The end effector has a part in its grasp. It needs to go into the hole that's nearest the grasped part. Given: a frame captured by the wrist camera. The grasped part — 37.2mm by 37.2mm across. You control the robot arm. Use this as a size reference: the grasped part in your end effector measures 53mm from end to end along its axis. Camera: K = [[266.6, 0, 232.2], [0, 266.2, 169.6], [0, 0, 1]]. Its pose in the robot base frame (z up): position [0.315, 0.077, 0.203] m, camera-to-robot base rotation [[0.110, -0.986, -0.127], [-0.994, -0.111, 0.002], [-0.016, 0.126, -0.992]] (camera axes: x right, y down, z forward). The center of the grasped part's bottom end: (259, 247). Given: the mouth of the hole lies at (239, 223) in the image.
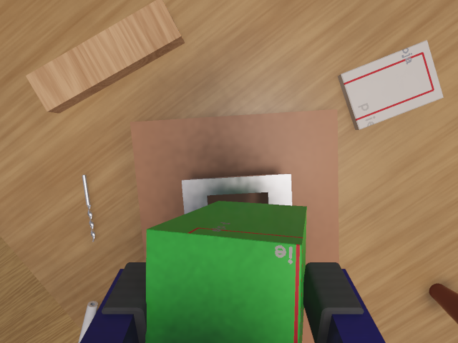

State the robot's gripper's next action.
Tilt the part's tail end 15° to the right and 8° away from the viewer, pivoting on its leading end. Roll it 4° anticlockwise, as seen from its tail end. Shift the part 9.0 mm to the left and 6.9 mm away from the viewer. Then slide it straight in.
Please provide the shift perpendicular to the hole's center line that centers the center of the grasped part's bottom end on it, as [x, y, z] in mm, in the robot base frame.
[-8.7, 7.2, 0.0]
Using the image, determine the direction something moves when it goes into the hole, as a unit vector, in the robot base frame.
[0.00, 0.00, -1.00]
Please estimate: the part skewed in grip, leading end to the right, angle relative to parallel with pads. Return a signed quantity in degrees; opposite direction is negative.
+17
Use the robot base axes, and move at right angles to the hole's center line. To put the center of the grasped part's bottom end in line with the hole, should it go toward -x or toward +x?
-x
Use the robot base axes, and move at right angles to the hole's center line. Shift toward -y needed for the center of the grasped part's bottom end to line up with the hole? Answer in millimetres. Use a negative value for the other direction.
-7.2
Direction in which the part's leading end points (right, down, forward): [0.29, -0.02, 0.96]
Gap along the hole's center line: 54.4 mm
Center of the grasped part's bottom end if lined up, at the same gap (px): (240, 265)
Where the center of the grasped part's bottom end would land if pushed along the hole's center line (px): (252, 211)
